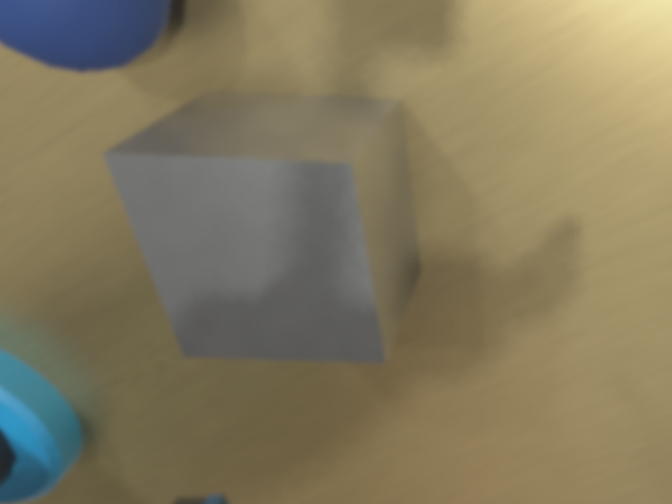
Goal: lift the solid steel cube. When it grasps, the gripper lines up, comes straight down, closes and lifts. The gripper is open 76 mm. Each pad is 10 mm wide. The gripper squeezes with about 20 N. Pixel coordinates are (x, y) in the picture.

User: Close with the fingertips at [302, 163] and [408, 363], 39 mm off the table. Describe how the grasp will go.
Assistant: A finger hits the solid steel cube on the way in.
